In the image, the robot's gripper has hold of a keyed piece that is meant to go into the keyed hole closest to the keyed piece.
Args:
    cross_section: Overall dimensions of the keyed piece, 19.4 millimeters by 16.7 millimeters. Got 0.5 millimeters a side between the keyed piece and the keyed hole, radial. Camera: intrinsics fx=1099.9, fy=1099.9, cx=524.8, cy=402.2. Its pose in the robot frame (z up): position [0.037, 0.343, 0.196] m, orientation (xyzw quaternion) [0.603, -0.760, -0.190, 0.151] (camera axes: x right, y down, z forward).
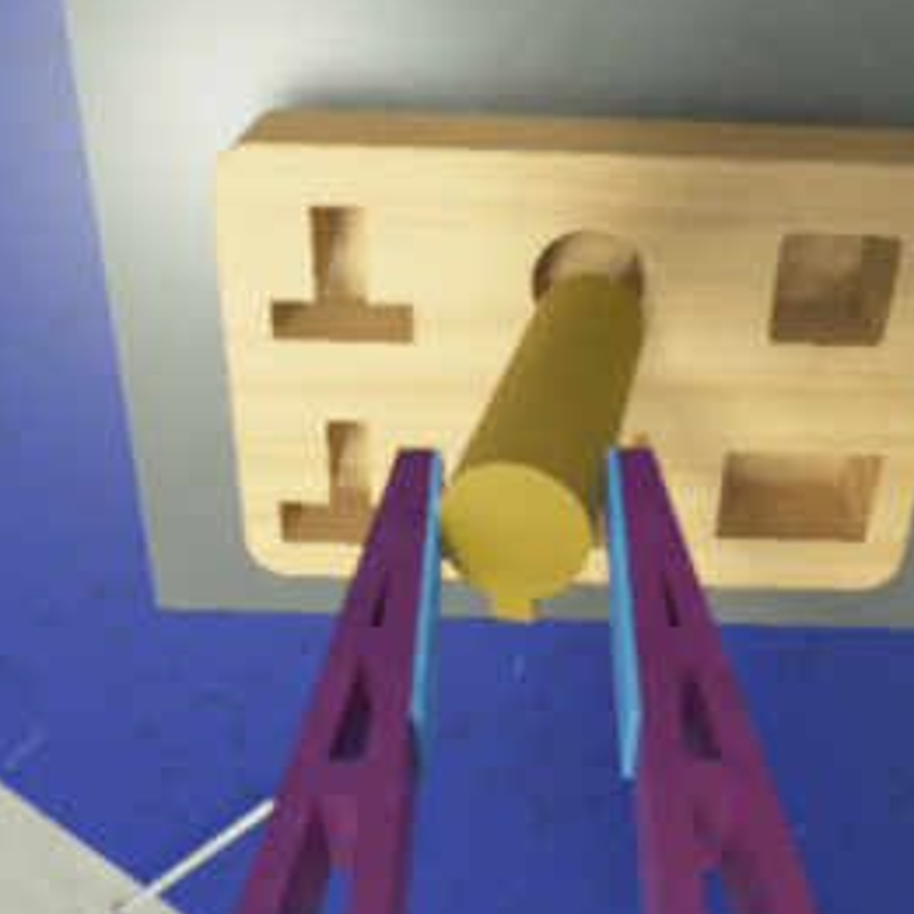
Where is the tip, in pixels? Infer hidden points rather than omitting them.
(589, 326)
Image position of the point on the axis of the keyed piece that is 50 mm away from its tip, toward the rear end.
(521, 507)
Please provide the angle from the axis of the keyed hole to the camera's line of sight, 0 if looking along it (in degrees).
22 degrees
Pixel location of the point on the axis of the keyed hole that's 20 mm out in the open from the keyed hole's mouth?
(595, 338)
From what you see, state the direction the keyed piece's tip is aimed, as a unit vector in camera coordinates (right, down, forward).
[0.20, -0.45, 0.87]
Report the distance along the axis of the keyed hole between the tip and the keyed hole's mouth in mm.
10 mm
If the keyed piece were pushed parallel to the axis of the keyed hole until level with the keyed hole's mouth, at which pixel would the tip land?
(586, 300)
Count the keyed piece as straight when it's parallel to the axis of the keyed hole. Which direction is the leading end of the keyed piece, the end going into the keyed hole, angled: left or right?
right
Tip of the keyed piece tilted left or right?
Right
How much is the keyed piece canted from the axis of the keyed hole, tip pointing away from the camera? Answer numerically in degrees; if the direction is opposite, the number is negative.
2
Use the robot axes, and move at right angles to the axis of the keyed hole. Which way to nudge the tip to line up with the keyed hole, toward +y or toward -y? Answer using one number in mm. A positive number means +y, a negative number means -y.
-1
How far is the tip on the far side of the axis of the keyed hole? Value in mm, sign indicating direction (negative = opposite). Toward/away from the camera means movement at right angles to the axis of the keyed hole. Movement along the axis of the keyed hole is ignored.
3
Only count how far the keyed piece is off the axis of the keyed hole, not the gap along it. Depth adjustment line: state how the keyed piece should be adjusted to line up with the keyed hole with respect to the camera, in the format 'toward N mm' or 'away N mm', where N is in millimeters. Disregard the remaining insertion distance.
toward 3 mm
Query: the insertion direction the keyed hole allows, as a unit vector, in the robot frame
[0.00, 0.00, -1.00]
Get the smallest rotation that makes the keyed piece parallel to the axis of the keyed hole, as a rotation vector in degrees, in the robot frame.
[11, -3, 0]
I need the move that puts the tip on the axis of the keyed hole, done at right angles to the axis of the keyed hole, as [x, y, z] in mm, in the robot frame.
[2.7, -0.8, 0.0]
